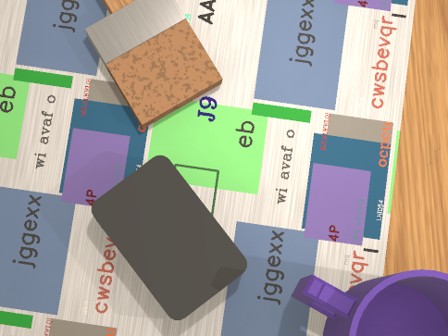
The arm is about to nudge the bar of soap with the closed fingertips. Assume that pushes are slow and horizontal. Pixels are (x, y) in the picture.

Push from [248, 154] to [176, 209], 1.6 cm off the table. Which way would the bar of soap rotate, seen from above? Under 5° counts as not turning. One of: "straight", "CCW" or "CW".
CCW
